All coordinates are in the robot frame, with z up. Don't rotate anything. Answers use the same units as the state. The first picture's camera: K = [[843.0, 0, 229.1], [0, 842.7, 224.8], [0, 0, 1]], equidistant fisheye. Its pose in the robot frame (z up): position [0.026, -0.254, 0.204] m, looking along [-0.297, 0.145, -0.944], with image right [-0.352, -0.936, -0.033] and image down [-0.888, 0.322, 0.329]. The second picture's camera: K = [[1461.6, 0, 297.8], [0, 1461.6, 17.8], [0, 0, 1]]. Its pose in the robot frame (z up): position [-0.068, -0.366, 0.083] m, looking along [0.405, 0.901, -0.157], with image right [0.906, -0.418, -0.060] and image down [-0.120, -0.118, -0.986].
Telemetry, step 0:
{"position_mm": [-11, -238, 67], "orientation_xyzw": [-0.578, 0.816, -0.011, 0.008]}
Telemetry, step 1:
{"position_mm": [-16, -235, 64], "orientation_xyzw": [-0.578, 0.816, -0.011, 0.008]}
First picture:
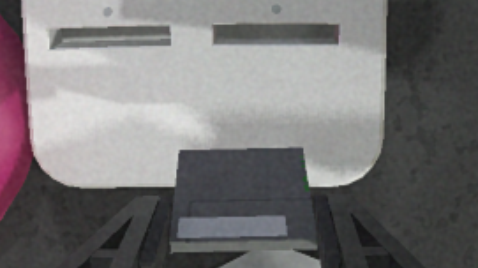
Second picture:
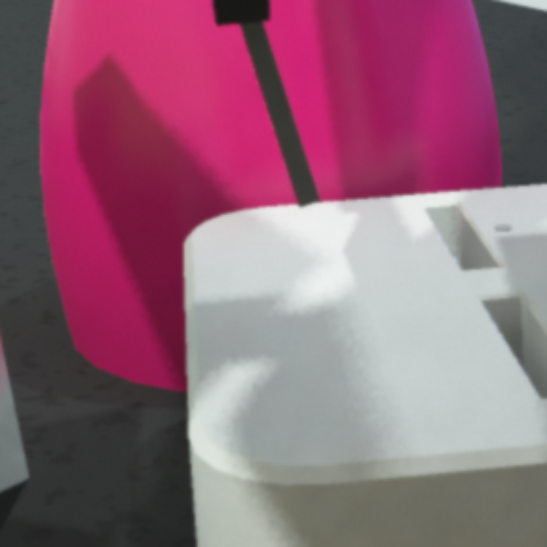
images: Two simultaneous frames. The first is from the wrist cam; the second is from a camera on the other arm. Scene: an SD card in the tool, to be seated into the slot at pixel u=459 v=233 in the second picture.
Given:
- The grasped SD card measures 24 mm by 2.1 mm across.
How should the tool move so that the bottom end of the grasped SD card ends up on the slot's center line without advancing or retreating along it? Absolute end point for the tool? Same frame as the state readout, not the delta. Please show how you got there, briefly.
Now at [-16, -235, 64]
Move by [29, 19, 0]
x: -16 + 29 = 13
y: -235 + 19 = -216
z: 64 + 0 = 64
So: [13, -216, 64]
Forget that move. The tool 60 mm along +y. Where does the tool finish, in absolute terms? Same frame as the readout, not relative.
[-16, -175, 64]
